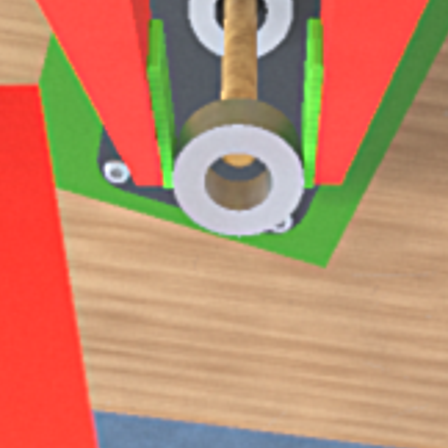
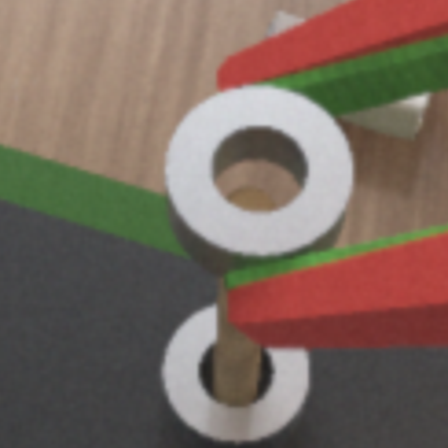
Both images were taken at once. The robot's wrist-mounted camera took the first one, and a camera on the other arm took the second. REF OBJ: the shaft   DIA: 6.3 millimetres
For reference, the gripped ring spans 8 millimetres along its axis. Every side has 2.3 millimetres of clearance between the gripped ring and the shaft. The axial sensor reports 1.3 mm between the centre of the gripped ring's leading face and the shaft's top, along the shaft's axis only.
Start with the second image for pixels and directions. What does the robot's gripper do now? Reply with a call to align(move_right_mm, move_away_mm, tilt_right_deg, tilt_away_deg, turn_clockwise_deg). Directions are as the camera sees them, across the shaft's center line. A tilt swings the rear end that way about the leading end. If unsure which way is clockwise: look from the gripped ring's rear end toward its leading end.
align(-0.8, -0.1, 0, 0, 0)
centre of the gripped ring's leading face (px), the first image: [238, 153]
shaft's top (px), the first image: [238, 153]
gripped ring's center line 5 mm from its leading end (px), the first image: [238, 170]
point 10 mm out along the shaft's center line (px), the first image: [238, 187]
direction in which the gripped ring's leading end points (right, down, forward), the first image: [0.00, -0.68, 0.73]
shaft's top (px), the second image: [248, 207]
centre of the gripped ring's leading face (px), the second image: [256, 202]
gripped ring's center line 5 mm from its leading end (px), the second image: [258, 182]
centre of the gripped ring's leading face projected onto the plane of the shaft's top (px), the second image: [256, 207]
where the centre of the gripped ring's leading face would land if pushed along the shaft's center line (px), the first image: [238, 149]
